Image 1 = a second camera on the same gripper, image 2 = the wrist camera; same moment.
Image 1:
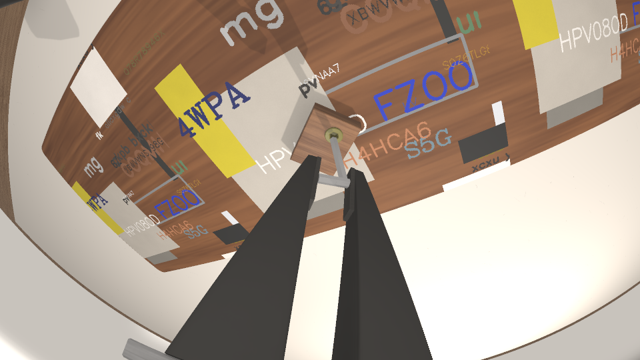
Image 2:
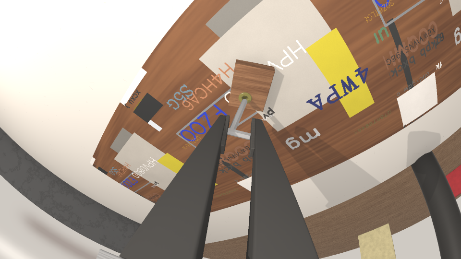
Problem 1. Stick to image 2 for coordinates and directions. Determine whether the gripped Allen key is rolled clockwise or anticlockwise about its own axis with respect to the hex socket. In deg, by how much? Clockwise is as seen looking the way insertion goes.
Unclear from this view: somewhere between 15° clockwise and 19° anticlockwise. I'd look again from closer, or from another side.
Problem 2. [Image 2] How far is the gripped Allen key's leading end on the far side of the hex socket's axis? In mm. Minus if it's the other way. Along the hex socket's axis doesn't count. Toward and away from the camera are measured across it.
-0.3
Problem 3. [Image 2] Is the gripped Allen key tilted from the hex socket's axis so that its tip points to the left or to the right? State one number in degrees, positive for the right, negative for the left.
11
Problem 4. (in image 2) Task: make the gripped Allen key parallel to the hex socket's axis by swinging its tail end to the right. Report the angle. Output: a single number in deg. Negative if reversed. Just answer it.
11
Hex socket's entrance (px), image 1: (333, 136)
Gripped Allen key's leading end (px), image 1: (333, 139)
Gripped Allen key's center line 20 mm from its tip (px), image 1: (338, 159)
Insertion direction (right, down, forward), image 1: [0.09, -0.61, 0.79]
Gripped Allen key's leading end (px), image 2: (244, 100)
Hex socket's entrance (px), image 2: (245, 98)
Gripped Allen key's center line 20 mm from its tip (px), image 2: (238, 114)
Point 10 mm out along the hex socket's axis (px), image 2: (244, 105)
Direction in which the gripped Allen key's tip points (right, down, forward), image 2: [0.30, -0.64, 0.70]
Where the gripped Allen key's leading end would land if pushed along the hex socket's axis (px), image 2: (245, 98)
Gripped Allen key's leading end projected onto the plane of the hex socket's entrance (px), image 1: (333, 136)
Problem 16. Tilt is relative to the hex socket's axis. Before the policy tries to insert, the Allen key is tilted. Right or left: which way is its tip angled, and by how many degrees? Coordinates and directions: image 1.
Left, 11 degrees
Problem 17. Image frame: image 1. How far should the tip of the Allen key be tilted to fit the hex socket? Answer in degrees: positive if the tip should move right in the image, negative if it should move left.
+11°
